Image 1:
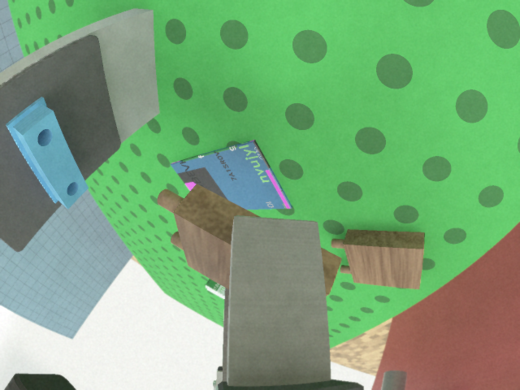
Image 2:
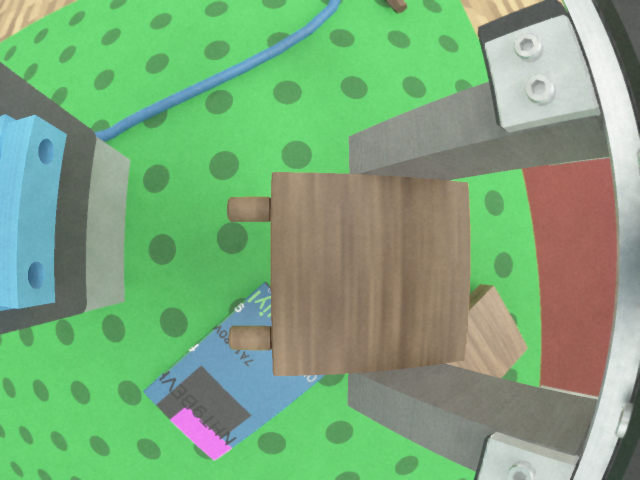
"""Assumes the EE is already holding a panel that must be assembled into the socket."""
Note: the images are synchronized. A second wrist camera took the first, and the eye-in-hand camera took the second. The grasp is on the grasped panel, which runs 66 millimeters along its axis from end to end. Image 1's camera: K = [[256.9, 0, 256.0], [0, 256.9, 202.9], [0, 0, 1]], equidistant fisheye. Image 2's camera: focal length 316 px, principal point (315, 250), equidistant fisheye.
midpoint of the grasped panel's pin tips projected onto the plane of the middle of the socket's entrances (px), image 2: (65, 271)
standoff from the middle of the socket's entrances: 53.4 mm
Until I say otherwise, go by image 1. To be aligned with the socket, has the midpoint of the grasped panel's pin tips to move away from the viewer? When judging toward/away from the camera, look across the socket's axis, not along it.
no
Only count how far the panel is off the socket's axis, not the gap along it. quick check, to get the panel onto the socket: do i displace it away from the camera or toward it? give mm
toward the camera, 20.0 mm
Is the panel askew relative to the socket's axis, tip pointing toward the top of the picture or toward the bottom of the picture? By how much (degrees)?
0.0°
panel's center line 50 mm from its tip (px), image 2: (412, 272)
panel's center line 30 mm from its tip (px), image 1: (229, 254)
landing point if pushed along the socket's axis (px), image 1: (91, 169)
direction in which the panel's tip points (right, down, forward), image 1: [-0.88, -0.45, 0.14]
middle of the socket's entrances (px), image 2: (38, 211)
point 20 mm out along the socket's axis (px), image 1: (82, 184)
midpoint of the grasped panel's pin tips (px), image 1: (168, 219)
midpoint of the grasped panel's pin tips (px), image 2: (228, 274)
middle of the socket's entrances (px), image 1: (59, 165)
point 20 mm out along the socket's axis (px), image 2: (92, 208)
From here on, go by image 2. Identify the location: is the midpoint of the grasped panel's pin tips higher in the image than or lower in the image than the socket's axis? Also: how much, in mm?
lower, 17.0 mm
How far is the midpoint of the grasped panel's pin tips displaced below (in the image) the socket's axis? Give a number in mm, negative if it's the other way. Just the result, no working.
17.0
